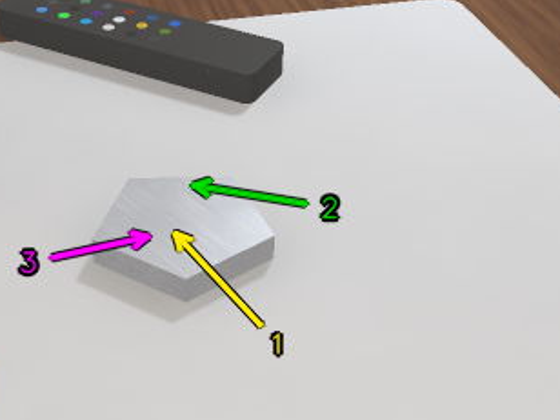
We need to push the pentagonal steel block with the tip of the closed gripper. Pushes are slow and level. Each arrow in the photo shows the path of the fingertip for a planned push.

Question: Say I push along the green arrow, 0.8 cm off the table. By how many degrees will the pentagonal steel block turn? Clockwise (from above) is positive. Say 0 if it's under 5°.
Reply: -36
